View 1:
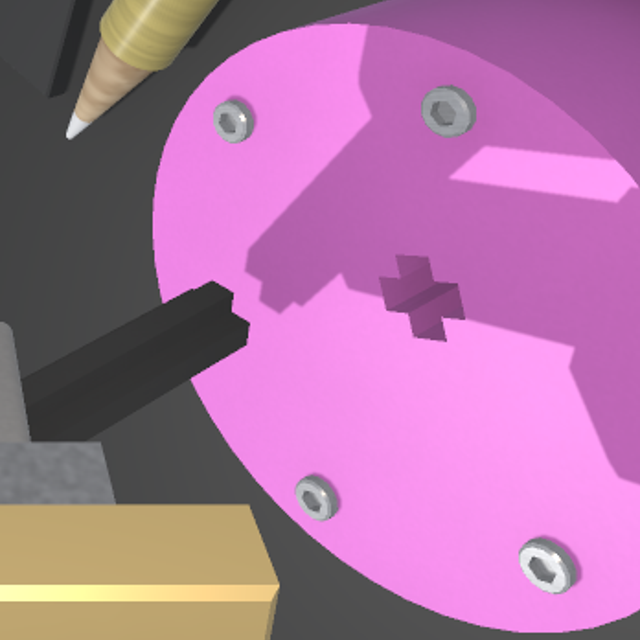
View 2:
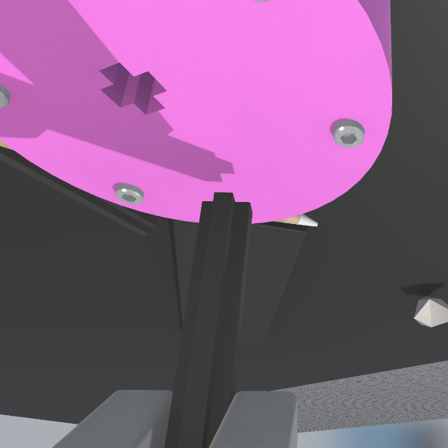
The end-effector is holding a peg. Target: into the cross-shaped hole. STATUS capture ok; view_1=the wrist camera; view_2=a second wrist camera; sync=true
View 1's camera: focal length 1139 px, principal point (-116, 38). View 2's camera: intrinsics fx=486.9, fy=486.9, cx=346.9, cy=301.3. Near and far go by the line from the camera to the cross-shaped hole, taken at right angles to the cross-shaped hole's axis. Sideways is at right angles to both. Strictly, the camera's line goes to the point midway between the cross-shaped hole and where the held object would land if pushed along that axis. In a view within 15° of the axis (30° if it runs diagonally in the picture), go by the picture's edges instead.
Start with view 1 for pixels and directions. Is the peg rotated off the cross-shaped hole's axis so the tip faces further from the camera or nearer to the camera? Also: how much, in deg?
further, 1°

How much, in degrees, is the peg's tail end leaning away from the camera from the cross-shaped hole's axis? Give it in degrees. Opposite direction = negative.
-1

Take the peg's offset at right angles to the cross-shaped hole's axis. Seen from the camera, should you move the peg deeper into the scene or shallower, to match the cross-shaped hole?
Shallower

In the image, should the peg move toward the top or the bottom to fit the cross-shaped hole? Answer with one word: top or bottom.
bottom

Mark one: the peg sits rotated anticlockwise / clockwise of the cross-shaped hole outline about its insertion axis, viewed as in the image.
clockwise

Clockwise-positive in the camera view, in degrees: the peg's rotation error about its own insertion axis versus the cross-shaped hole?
25°

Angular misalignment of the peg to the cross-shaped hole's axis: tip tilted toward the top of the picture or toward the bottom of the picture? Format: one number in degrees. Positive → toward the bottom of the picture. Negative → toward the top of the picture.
-3

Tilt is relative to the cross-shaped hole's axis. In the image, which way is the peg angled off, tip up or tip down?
Tip up

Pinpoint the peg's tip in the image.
(218, 316)

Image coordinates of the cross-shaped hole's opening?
(420, 297)

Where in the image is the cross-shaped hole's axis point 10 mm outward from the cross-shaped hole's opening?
(372, 324)

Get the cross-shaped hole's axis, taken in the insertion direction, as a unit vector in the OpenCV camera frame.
[0.83, -0.20, 0.52]

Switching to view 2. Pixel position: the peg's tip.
(227, 206)

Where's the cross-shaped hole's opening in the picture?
(133, 90)

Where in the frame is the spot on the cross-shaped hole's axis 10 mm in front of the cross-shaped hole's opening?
(122, 135)

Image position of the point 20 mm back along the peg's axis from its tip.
(217, 290)

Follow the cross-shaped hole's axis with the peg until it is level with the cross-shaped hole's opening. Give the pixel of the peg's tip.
(232, 174)

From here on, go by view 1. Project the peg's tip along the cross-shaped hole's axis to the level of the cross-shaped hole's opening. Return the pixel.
(258, 296)
